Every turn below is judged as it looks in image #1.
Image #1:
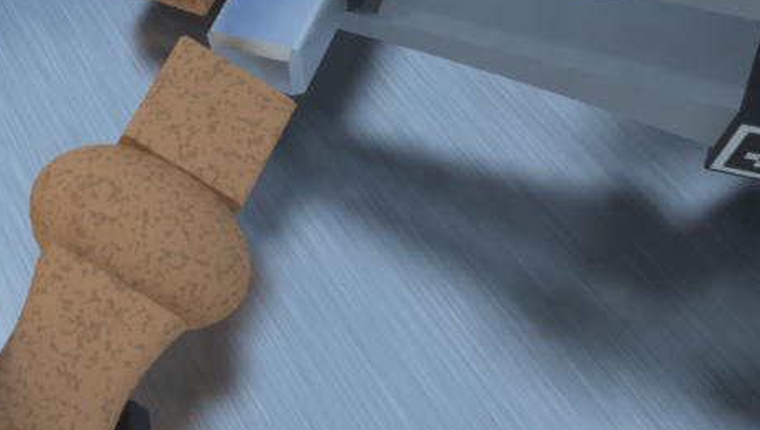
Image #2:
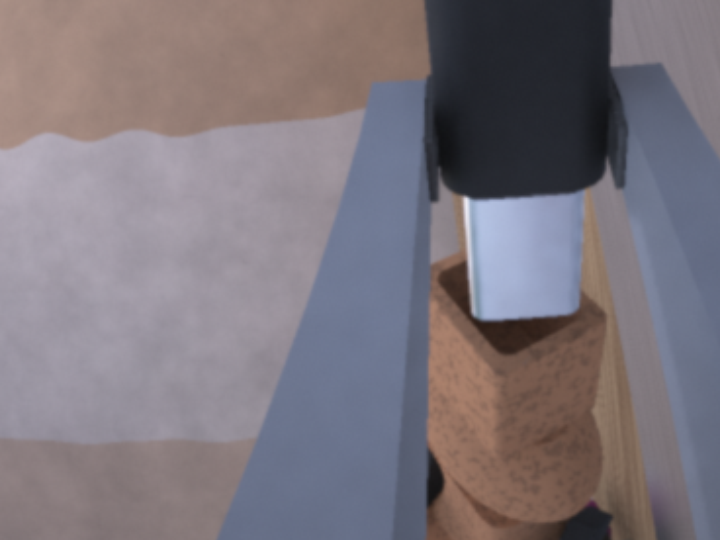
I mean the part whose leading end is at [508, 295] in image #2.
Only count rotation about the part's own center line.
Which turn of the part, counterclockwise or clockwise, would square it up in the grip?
Clockwise
